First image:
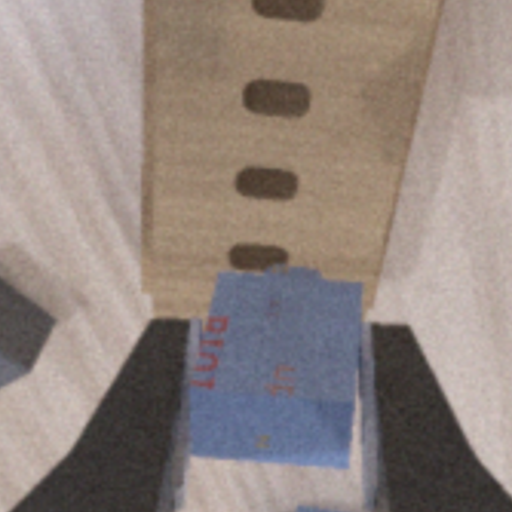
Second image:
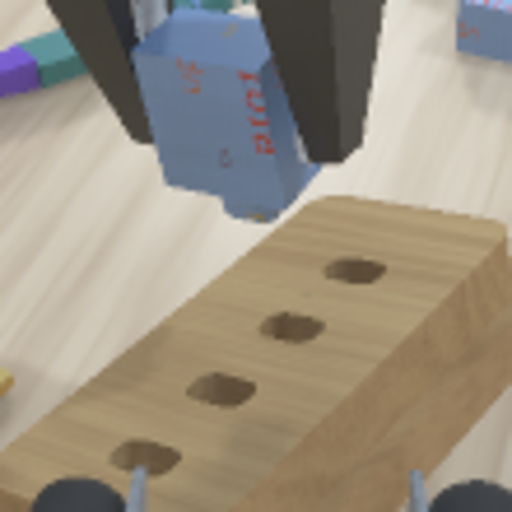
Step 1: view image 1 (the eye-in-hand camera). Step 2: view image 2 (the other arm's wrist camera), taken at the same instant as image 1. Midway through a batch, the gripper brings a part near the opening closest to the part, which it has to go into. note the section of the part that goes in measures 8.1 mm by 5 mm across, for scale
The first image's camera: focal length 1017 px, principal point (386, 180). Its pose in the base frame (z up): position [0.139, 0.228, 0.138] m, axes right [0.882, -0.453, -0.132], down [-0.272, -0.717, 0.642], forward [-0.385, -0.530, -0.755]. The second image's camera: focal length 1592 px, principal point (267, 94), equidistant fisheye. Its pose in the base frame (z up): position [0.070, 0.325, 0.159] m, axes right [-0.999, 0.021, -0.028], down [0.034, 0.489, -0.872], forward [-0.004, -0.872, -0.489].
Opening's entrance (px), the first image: (267, 184)
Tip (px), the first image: (294, 280)
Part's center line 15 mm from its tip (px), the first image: (282, 358)
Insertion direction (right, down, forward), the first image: [-0.05, -0.67, 0.74]
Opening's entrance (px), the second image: (291, 327)
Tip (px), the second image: (255, 210)
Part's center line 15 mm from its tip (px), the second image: (233, 115)
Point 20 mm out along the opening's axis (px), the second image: (264, 195)
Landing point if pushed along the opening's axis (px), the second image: (275, 311)
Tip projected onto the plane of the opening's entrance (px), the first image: (296, 199)
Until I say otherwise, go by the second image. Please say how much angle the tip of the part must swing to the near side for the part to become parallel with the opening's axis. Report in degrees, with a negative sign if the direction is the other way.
9.0
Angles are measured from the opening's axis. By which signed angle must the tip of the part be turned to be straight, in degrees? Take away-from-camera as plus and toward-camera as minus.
-9.0°
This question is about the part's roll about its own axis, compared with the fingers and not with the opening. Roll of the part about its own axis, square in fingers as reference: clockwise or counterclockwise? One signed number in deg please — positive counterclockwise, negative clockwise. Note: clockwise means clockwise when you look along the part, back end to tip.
-0.3
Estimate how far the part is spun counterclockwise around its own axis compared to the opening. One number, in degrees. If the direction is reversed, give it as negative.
4.0
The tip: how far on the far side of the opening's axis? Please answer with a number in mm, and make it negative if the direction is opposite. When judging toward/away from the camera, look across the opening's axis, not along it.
4.9
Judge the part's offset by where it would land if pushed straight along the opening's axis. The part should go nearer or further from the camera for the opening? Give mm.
Nearer, 4.9 mm.
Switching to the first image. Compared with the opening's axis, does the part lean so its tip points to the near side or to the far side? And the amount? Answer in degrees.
7.7 degrees to the far side
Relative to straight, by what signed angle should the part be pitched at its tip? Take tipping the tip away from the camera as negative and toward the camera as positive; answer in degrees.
+7.7°
